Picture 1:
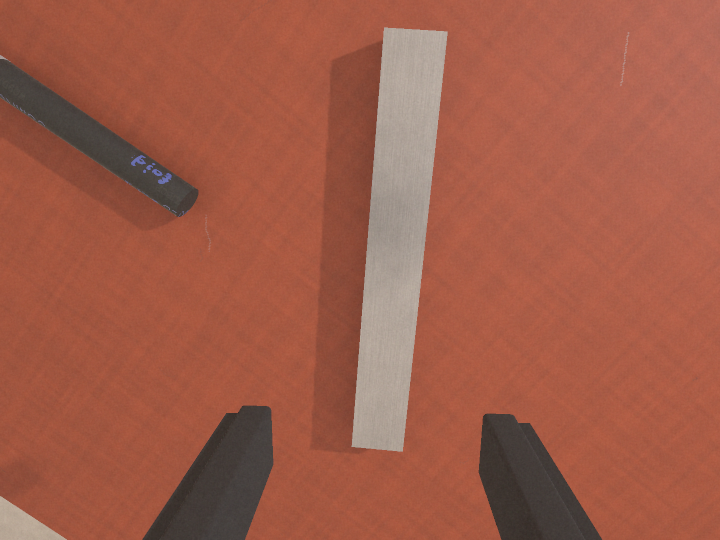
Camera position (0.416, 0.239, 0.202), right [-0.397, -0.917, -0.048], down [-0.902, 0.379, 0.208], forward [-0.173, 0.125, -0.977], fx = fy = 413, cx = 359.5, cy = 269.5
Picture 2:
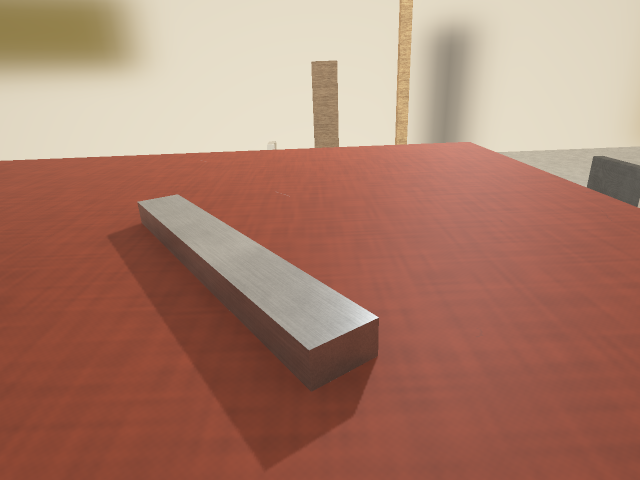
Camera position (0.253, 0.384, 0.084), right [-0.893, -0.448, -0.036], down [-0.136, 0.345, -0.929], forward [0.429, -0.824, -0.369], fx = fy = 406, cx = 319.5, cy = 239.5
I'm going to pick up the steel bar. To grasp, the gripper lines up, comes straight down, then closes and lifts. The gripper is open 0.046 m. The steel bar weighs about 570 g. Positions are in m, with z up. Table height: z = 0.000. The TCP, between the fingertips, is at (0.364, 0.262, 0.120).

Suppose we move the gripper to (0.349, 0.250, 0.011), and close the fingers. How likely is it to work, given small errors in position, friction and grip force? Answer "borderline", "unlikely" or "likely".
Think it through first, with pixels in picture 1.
Open fingertips: (366, 319) and (462, 321)
Their height above the table: 0.011 m
Way in: a finger hits the steel bar at (360, 335).
Answer: unlikely

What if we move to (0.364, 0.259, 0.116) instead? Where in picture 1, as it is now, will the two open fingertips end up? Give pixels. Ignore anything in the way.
(287, 423) and (488, 430)

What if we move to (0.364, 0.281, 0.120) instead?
(199, 463) and (399, 471)
